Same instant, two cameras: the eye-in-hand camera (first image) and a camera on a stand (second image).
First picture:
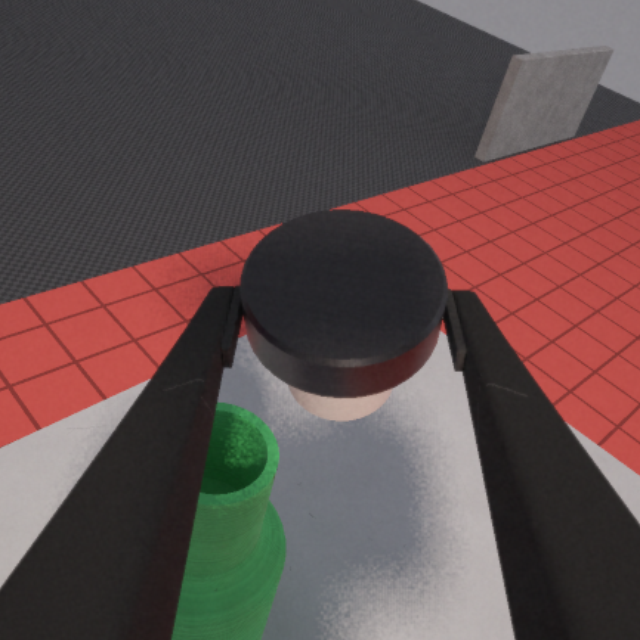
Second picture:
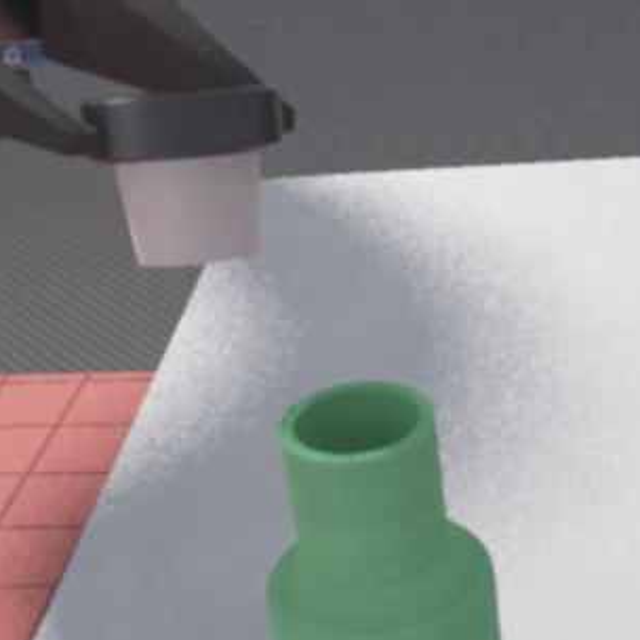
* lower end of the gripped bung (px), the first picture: (340, 372)
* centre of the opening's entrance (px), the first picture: (215, 449)
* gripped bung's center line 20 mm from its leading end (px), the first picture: (342, 323)
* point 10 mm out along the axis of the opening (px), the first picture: (219, 427)
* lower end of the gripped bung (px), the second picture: (199, 257)
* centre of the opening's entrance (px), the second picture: (356, 420)
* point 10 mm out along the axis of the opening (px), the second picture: (350, 384)
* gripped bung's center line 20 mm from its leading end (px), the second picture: (188, 165)
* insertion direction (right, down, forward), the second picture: [0.08, 0.82, 0.56]
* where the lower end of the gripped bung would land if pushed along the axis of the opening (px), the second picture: (237, 446)
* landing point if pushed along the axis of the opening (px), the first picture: (302, 495)

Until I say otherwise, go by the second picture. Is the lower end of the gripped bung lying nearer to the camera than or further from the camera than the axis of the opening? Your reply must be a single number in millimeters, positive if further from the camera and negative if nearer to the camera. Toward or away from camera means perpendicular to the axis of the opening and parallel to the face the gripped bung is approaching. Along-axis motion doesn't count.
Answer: -3

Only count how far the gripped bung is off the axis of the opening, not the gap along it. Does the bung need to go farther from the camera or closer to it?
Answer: Farther from the camera, by 3 mm.

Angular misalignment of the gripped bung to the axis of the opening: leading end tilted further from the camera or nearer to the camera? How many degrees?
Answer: 17 degrees nearer

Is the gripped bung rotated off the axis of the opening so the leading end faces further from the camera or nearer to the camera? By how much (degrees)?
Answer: 17 degrees nearer

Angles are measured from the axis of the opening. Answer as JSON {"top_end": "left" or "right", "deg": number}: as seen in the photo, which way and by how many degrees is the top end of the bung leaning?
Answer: {"top_end": "right", "deg": 3}

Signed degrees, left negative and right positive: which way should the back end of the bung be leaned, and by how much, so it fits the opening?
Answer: -3°
